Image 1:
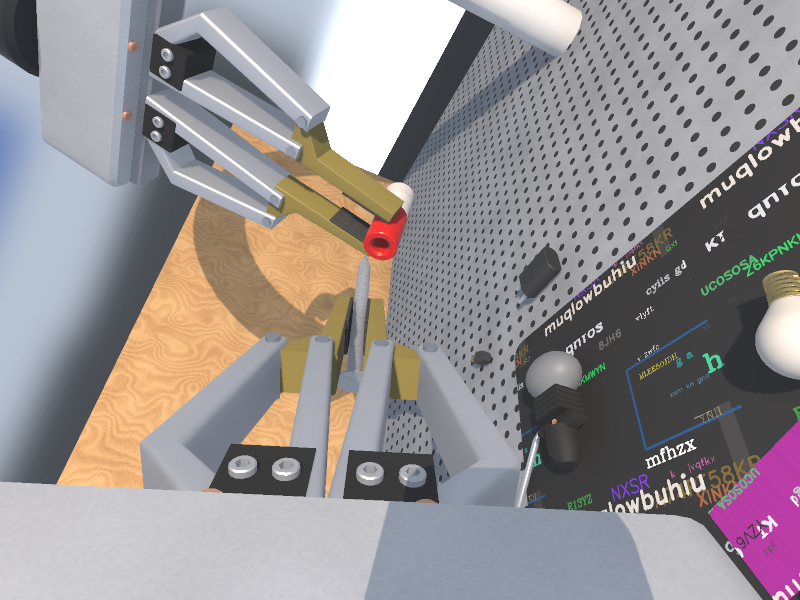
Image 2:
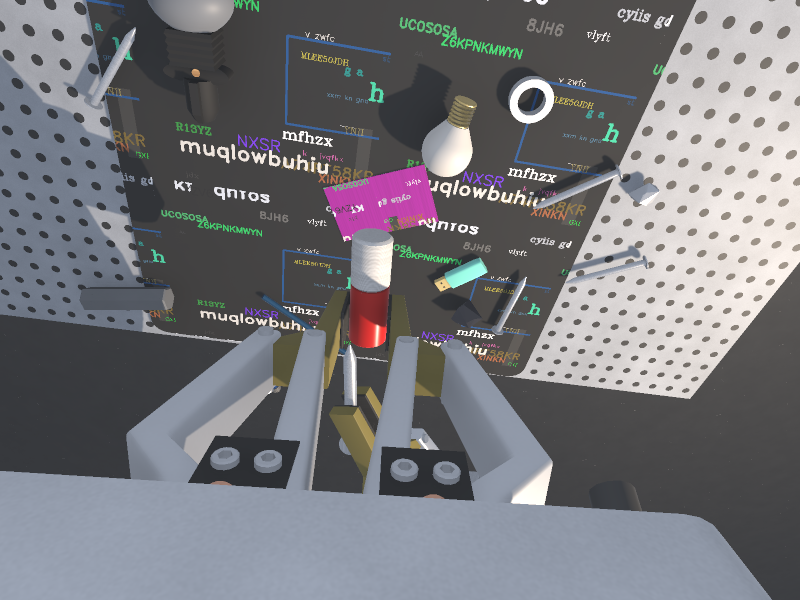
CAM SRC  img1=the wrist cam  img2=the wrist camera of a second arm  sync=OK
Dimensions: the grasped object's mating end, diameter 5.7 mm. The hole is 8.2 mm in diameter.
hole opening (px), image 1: (380, 246)
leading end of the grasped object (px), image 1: (365, 255)
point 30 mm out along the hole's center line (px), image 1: (363, 289)
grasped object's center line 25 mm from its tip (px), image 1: (361, 293)
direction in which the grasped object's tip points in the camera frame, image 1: [0.02, -0.71, 0.71]
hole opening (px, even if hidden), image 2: (367, 337)
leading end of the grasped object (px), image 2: (349, 344)
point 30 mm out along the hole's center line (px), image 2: (364, 393)
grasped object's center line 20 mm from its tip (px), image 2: (350, 376)
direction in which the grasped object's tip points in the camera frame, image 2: [0.05, -0.76, -0.64]
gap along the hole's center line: 2 mm
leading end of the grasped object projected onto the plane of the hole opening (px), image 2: (349, 341)
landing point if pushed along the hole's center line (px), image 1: (366, 253)
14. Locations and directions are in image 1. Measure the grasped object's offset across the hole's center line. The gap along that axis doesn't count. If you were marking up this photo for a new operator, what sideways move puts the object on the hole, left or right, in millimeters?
Right, 5 mm
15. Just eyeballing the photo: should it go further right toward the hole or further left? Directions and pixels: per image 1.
It should go further right.
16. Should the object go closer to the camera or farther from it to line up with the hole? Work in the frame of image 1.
Closer
